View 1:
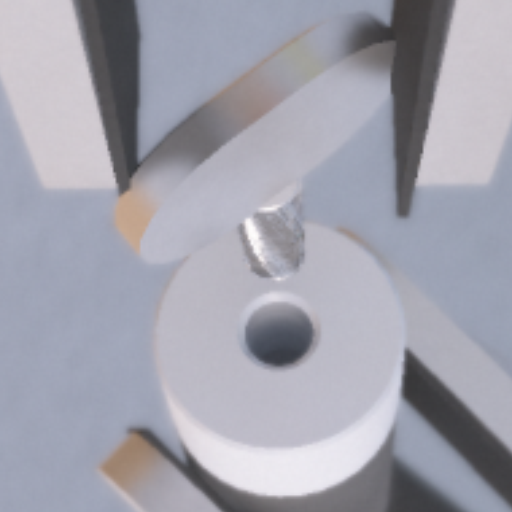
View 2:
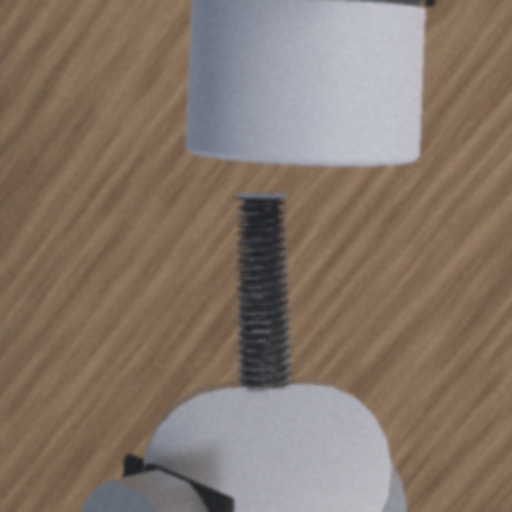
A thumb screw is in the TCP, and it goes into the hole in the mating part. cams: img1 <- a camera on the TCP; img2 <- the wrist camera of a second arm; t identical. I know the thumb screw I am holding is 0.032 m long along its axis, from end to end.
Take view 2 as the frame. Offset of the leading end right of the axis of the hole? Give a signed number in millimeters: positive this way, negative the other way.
-3
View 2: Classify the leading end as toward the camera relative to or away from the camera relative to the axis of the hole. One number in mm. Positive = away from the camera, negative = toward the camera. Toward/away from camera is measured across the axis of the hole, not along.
4
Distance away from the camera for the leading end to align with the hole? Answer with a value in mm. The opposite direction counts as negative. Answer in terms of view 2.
-4
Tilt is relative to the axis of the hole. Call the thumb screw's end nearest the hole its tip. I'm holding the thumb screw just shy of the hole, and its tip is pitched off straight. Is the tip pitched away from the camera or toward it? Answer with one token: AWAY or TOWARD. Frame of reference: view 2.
AWAY
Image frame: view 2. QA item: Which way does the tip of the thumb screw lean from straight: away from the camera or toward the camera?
The tip leans 4° away from the camera.
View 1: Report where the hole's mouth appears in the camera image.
(278, 330)
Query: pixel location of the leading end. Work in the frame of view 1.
(274, 252)
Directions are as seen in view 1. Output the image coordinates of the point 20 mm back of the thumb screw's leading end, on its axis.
(264, 163)
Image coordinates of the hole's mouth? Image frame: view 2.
(302, 154)
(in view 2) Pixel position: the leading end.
(261, 192)
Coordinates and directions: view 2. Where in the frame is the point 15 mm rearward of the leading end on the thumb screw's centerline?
(264, 361)
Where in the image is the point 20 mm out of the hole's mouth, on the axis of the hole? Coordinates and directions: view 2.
(293, 384)
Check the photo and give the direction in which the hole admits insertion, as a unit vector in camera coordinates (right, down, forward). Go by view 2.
[0.04, -1.00, 0.02]
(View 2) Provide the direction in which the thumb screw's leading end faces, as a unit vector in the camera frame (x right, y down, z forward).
[-0.02, -1.00, 0.08]
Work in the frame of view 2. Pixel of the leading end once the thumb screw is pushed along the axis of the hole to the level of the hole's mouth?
(263, 150)
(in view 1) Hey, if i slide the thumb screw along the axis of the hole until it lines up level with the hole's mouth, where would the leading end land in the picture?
(275, 270)
